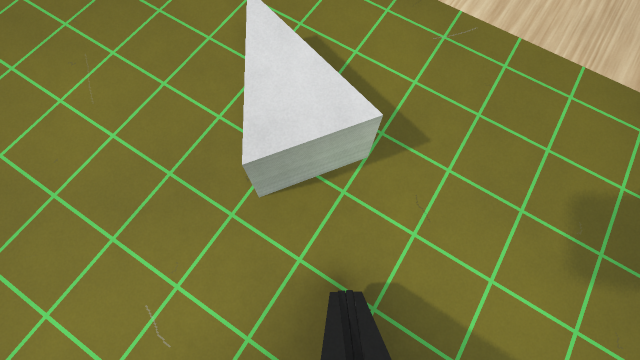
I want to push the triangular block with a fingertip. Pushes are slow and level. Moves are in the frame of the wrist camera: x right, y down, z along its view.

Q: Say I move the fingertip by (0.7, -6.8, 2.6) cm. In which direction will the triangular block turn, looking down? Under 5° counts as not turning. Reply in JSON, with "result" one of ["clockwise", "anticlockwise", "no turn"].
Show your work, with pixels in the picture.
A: The push goes from (344, 301) to (356, 112).
In the picture, it goes mostly up.
The center of mass is at (292, 108).
The push's line passes right of the center of mass.
Pushing up, right of the center of mass, turns it counterclockwise.
Answer: {"result": "anticlockwise"}
